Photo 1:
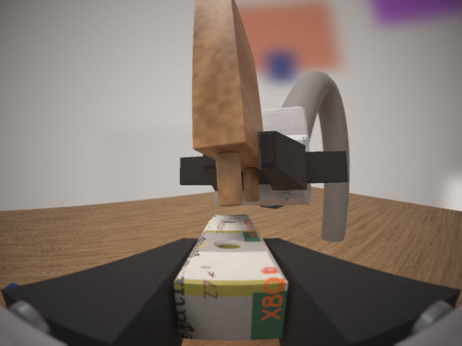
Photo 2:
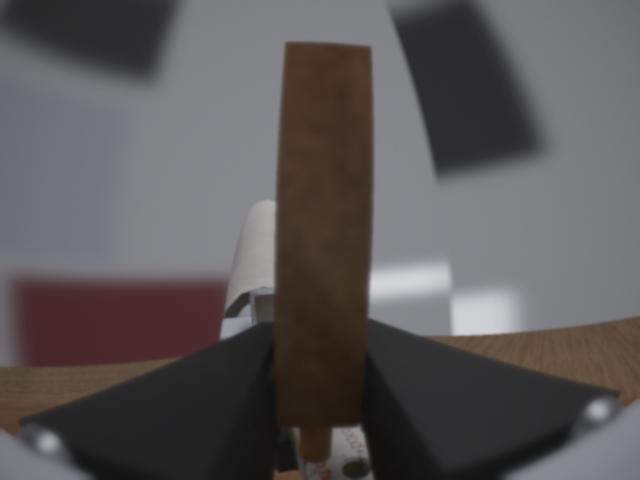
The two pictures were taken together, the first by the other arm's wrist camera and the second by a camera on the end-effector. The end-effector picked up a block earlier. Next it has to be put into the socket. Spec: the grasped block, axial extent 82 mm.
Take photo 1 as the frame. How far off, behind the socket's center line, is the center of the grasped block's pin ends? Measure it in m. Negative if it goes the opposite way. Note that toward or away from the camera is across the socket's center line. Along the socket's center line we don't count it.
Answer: 0.002

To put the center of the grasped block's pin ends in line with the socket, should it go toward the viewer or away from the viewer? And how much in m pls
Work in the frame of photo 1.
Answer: Toward, 0.002 m

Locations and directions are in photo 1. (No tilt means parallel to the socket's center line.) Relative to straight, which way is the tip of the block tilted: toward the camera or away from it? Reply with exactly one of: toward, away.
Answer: toward

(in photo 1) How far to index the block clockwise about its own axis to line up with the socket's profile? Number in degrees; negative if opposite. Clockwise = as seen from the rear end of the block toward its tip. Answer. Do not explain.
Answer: -15

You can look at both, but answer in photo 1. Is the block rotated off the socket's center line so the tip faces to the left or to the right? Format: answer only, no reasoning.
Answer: Right

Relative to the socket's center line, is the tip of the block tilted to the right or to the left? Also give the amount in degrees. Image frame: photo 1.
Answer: Right, 4°
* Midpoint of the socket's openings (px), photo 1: (229, 229)
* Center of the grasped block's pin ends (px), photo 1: (244, 203)
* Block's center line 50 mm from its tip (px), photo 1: (235, 83)
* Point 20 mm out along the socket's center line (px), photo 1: (229, 176)
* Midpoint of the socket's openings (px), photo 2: (331, 429)
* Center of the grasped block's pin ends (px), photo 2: (314, 409)
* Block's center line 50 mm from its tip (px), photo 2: (318, 230)
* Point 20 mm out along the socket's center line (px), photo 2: (329, 373)
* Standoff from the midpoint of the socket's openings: 0.010 m
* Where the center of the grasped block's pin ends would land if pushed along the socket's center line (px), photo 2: (316, 435)
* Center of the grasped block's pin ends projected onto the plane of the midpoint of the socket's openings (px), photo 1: (244, 228)
